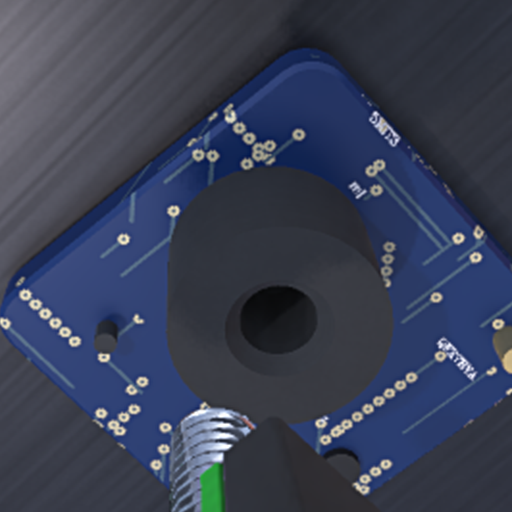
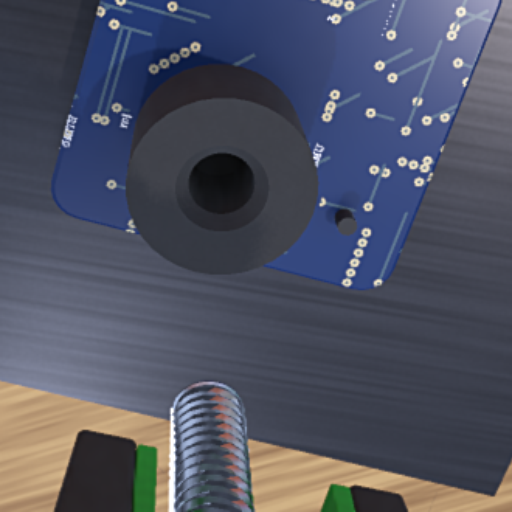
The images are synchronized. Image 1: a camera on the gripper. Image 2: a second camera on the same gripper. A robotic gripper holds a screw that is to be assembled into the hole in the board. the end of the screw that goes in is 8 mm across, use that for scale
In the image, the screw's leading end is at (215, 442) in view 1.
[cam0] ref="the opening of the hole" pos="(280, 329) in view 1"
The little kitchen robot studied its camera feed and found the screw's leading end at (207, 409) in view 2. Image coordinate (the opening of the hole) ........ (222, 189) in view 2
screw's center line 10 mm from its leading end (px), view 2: (210, 481)
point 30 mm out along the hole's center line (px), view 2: (235, 315)
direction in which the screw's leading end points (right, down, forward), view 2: [-0.02, -0.27, 0.96]
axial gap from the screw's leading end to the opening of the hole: 29 mm
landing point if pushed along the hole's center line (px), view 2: (202, 265)
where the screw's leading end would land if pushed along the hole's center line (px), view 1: (207, 263)

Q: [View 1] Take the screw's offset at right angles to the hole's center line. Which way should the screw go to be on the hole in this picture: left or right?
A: right

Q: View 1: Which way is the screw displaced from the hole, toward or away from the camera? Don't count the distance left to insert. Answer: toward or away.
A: toward

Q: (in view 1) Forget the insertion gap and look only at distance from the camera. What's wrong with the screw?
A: Too close to the camera.
